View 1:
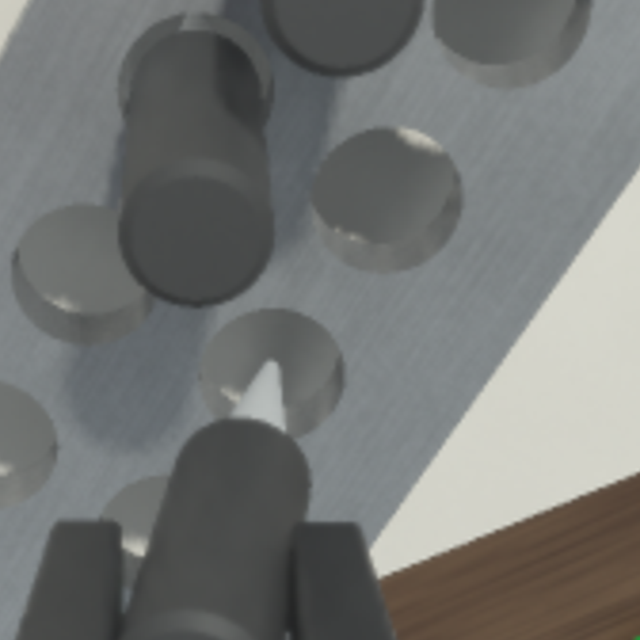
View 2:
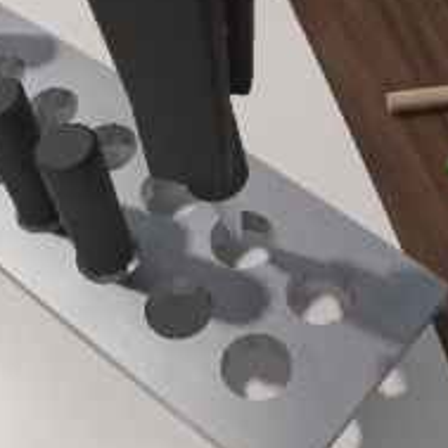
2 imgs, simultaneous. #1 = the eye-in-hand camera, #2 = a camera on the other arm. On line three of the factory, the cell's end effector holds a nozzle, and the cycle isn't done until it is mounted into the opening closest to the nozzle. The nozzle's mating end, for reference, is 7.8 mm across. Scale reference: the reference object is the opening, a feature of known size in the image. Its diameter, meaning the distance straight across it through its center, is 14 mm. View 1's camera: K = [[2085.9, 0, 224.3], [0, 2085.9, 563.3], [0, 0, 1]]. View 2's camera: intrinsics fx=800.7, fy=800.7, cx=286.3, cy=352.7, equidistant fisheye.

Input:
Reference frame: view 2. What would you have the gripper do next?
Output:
Swing the nozzle's rear end 5° to the right and 6° away from the viewer, pivoting on its tip. Then push it straight in.
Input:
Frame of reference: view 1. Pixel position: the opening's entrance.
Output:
[272, 376]
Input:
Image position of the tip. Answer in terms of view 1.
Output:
[270, 368]
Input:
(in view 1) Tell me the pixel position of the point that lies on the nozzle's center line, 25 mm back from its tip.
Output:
[245, 468]
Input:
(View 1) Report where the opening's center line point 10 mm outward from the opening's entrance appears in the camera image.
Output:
[275, 421]
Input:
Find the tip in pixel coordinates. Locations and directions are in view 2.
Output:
[238, 238]
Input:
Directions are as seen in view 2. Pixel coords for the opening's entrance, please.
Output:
[243, 239]
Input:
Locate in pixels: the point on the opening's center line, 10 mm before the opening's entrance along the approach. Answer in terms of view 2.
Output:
[240, 213]
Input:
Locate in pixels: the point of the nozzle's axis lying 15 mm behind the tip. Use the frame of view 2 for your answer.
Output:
[227, 206]
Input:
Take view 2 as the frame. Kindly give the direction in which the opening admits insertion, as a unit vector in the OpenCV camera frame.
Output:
[0.00, 0.39, 0.92]
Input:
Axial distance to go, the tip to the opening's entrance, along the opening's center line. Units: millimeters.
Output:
0.3 mm
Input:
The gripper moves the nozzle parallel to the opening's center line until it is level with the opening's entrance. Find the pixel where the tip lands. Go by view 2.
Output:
[238, 239]
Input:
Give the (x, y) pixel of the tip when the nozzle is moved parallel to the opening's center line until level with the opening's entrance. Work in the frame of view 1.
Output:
[270, 367]
